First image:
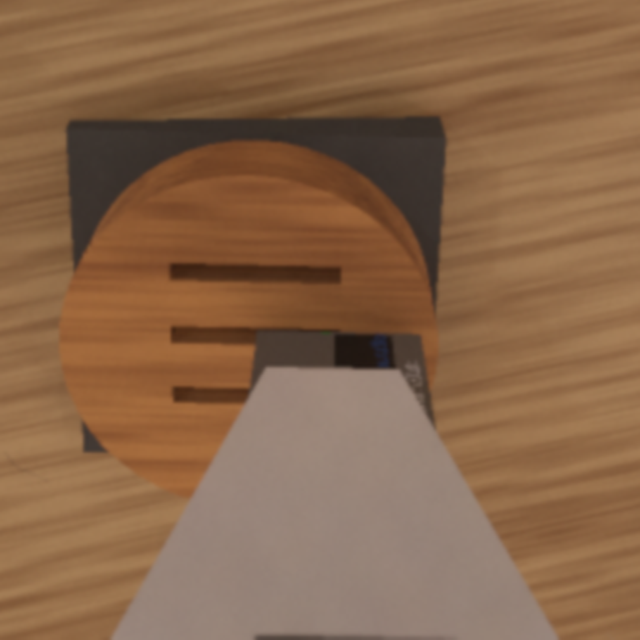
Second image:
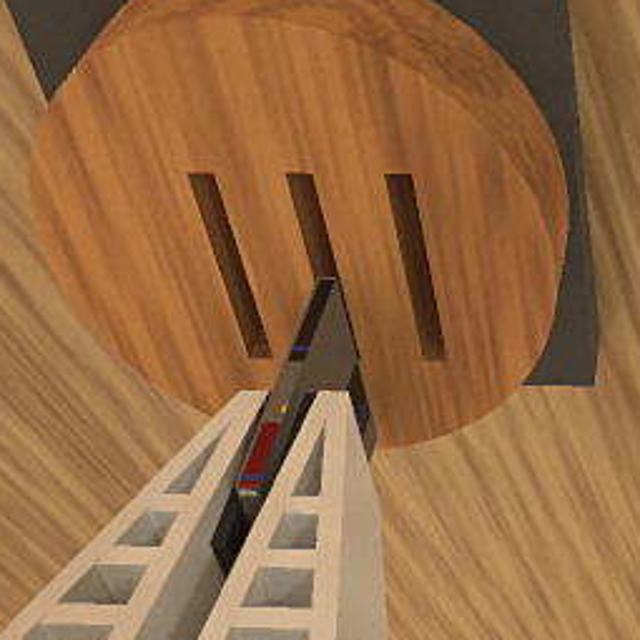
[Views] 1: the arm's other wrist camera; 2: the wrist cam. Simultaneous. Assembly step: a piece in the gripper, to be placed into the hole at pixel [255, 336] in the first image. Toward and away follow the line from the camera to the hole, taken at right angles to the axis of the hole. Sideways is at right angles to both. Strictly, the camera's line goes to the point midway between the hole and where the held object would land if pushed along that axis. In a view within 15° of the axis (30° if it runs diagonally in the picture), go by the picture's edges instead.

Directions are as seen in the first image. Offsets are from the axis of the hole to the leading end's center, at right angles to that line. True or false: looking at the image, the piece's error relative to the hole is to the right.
True
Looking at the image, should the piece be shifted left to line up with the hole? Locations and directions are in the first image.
Yes
